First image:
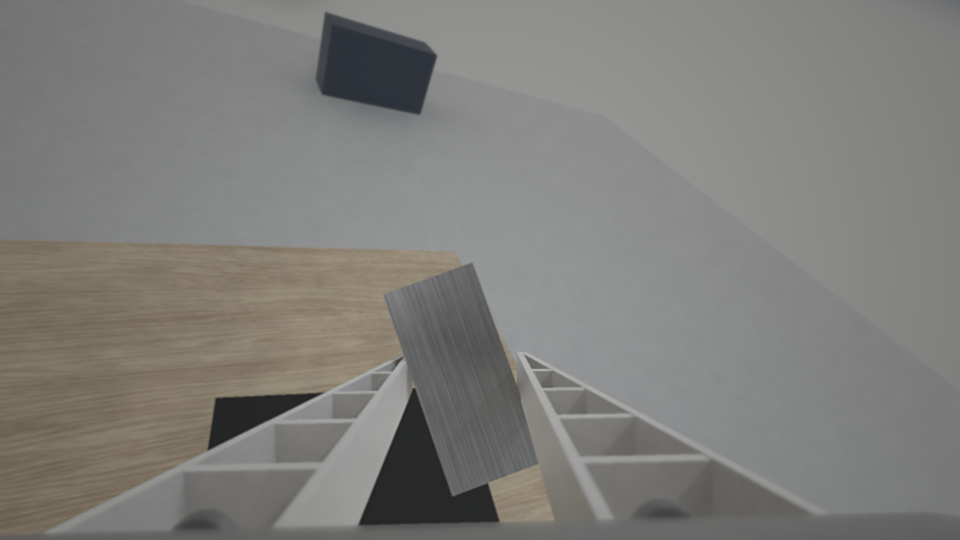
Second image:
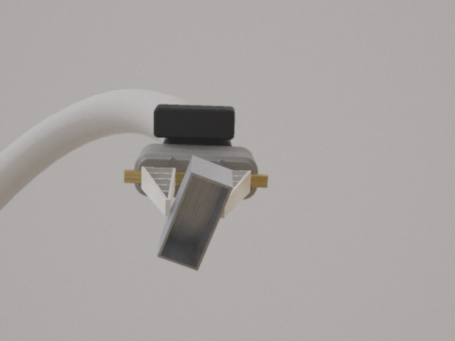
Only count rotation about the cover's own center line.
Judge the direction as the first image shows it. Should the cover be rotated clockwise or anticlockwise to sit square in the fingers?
Clockwise
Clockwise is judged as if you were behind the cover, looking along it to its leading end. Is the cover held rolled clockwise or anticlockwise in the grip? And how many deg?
Anticlockwise, 19°
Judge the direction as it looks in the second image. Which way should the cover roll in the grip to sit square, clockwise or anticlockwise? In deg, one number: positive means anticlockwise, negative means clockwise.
19
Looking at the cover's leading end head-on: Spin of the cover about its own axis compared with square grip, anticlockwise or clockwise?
Clockwise
